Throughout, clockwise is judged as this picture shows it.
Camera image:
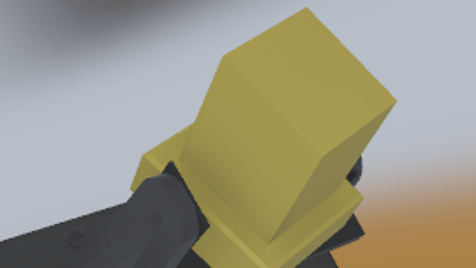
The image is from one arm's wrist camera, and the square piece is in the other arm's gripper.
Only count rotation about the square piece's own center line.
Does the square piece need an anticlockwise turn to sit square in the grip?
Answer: No
